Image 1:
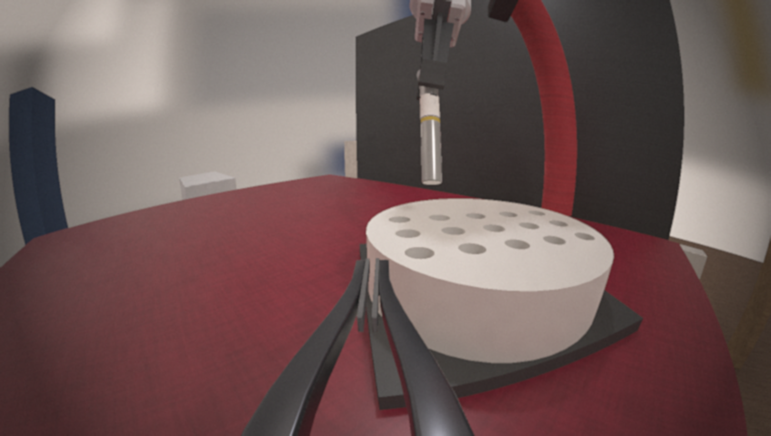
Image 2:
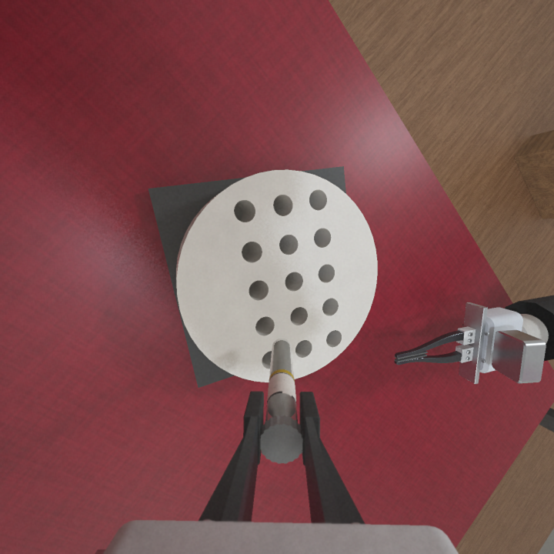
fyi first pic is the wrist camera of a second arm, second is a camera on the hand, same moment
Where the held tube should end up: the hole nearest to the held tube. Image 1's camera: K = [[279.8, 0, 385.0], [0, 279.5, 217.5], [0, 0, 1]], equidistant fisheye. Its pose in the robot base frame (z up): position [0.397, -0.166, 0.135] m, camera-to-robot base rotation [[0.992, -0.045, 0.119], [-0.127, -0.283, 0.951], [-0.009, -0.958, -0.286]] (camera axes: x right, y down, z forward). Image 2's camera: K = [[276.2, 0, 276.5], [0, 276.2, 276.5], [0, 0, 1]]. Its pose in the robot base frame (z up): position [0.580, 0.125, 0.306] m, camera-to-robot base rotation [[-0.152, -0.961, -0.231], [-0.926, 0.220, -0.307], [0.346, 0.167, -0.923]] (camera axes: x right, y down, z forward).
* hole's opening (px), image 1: (439, 217)
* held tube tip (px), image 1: (431, 182)
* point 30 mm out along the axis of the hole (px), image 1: (440, 184)
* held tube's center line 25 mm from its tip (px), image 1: (431, 154)
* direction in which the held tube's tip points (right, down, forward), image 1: [-0.02, 1.00, -0.08]
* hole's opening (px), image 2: (265, 326)
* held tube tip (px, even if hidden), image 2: (281, 347)
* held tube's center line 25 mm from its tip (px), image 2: (281, 360)
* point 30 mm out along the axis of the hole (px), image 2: (275, 337)
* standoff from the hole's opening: 32 mm
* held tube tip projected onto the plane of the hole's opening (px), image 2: (269, 333)
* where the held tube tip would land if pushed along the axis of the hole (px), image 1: (430, 219)
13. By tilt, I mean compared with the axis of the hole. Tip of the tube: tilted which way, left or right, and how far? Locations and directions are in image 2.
21° to the right
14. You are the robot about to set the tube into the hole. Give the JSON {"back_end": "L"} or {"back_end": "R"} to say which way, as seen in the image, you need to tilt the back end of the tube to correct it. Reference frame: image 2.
{"back_end": "R"}
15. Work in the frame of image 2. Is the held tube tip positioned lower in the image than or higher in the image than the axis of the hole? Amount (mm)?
lower, 9 mm
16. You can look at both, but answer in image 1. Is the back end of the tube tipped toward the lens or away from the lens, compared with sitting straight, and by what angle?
Away from the lens, 21°
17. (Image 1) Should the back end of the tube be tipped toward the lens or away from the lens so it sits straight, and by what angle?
Toward the lens, 21°
